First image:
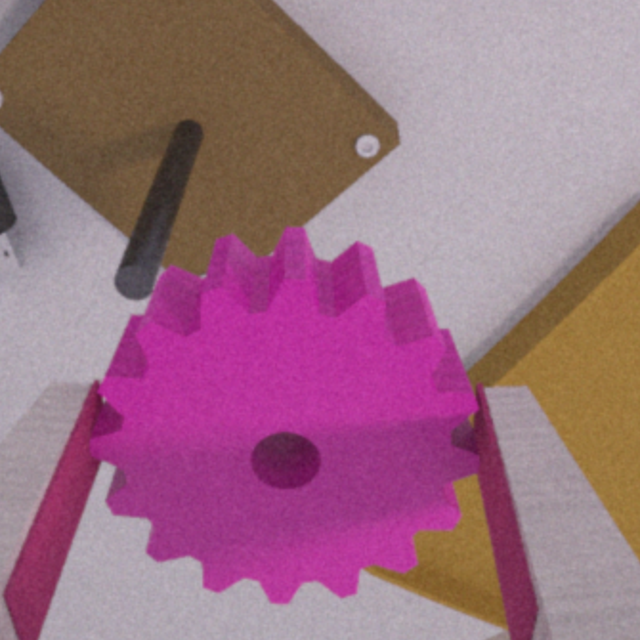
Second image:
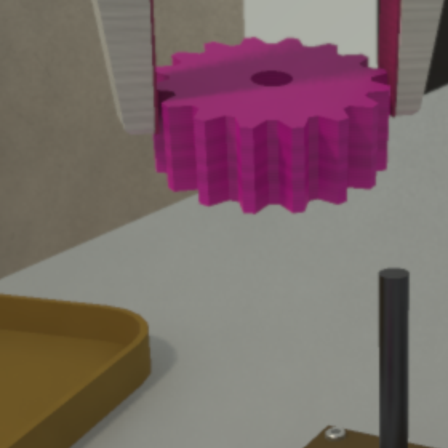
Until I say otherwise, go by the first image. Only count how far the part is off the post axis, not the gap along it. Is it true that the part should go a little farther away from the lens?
Yes
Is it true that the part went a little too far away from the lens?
No
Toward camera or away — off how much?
10.0 mm toward the camera.
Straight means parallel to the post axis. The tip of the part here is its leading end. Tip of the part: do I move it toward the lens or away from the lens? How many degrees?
Toward the lens, 12°
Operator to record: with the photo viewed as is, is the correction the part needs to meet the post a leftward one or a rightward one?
Leftward
